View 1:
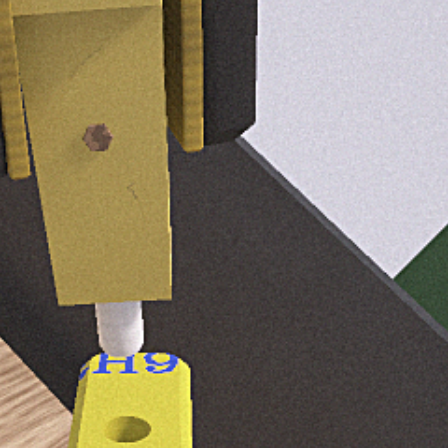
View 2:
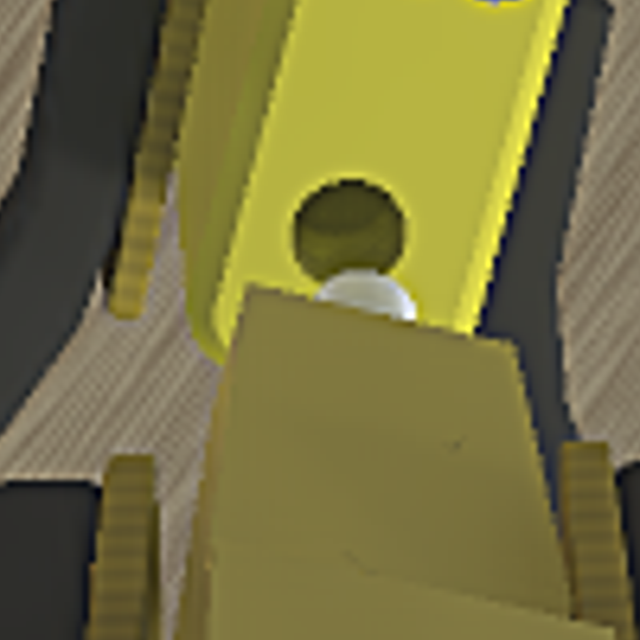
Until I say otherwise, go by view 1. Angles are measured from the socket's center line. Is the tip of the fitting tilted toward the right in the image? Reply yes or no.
yes
